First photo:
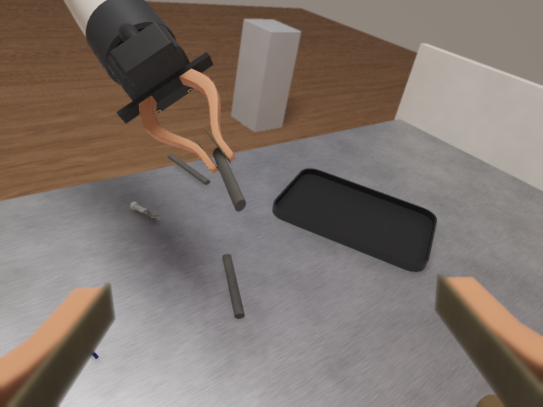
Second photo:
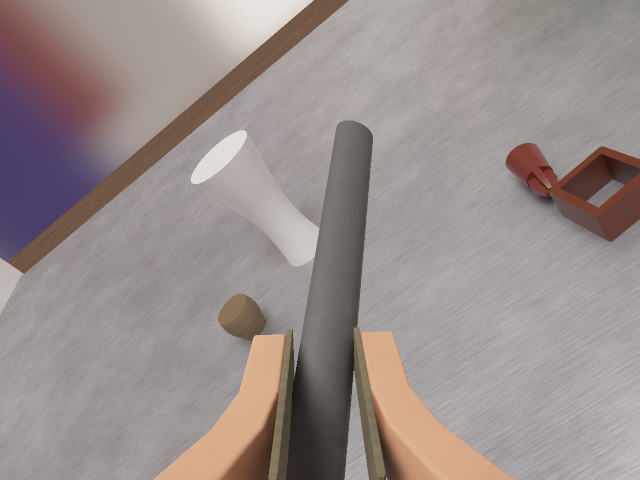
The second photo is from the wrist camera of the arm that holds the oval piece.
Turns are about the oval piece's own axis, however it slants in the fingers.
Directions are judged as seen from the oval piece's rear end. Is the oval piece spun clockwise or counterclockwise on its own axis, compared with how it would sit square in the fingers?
Clockwise

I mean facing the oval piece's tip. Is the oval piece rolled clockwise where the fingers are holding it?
No

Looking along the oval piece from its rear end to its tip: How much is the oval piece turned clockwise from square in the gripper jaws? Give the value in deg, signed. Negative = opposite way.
31

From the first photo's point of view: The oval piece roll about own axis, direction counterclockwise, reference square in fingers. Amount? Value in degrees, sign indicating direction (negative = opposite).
31

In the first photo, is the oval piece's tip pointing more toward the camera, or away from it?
Toward
